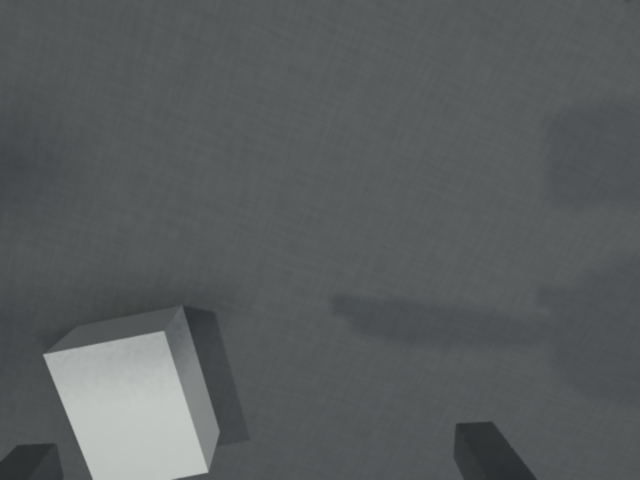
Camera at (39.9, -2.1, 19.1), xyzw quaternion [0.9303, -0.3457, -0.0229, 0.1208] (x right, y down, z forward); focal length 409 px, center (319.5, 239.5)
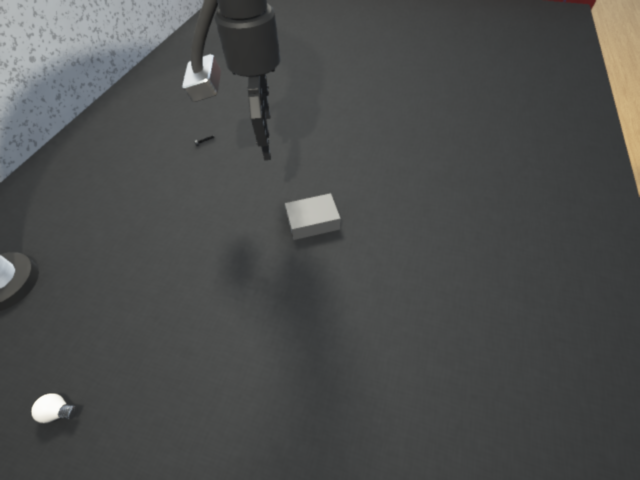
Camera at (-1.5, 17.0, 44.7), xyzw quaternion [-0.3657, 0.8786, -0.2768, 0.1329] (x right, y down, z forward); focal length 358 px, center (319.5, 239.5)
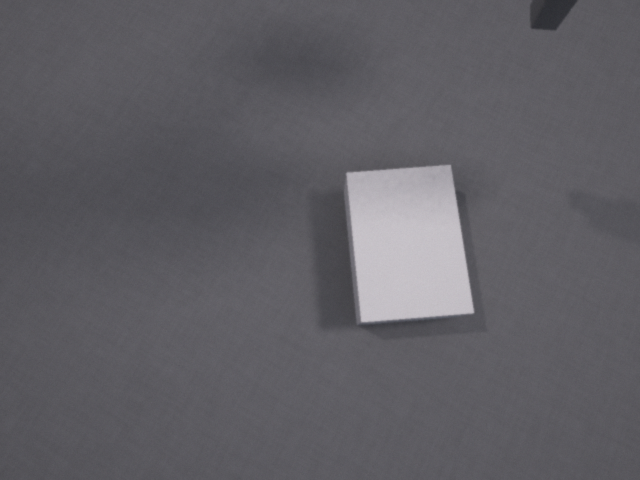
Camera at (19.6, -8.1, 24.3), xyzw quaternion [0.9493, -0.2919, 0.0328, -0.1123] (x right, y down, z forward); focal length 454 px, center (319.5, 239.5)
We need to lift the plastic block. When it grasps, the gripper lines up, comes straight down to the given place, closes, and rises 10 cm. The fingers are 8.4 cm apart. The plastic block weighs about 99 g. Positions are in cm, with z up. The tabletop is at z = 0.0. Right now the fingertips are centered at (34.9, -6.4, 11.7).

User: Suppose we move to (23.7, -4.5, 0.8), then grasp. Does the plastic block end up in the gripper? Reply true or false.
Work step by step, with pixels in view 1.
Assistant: Open fingertips: (1, 399) and (173, 391)
Their height above the table: 0.8 cm
Way in: a finger hits the plastic block at (163, 424).
Answer: false

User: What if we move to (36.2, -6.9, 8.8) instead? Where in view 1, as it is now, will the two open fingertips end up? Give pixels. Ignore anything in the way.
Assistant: (166, 368) and (465, 355)

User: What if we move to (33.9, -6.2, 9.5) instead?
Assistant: (75, 418) and (391, 403)
